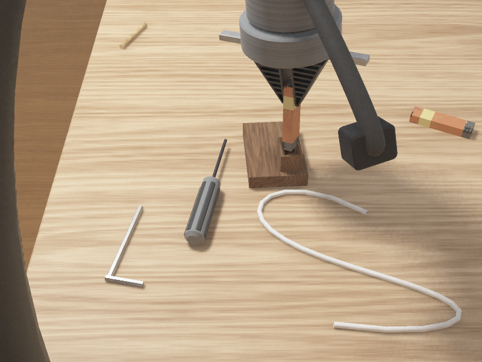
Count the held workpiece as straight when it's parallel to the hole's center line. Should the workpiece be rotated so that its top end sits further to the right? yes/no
yes

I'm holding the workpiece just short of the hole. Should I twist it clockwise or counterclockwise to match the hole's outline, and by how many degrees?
Counterclockwise, 32 degrees.

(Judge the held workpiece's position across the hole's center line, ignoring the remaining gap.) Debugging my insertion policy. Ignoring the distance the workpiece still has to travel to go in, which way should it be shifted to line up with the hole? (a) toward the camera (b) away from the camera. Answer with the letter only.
b

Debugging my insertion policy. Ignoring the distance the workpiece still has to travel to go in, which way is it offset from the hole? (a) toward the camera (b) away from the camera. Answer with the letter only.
a

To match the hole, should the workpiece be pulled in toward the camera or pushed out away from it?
Pushed out

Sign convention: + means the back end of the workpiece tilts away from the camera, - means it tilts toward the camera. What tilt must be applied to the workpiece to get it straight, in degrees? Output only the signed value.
-10
